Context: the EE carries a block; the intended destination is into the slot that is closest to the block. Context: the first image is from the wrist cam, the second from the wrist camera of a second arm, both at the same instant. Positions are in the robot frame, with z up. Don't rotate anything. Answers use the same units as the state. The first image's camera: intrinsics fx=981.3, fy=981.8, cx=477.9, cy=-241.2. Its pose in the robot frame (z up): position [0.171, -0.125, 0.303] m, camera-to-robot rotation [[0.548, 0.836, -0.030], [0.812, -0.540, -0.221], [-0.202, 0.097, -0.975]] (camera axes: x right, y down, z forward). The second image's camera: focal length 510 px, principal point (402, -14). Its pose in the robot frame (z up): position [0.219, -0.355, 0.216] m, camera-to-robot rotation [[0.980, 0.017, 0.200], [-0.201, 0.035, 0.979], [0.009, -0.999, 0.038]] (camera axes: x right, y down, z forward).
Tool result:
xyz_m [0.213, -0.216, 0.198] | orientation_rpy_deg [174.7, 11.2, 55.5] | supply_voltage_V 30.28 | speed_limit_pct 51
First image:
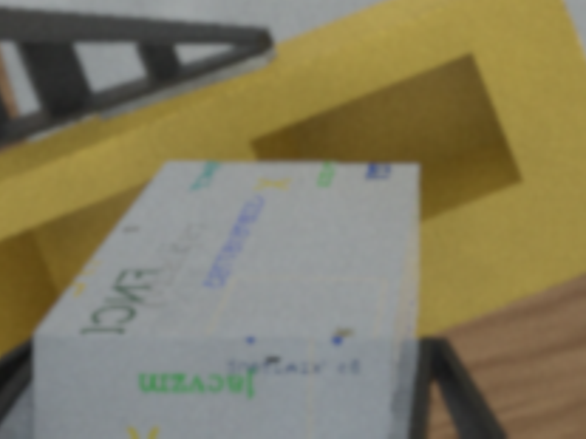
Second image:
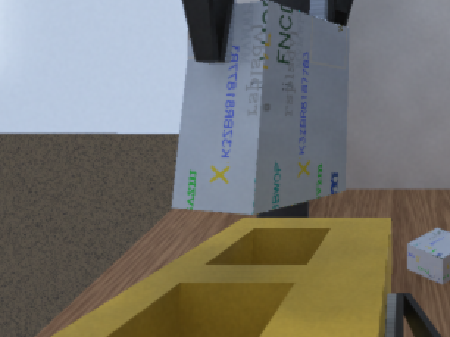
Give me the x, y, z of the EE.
[0.213, -0.216, 0.198]
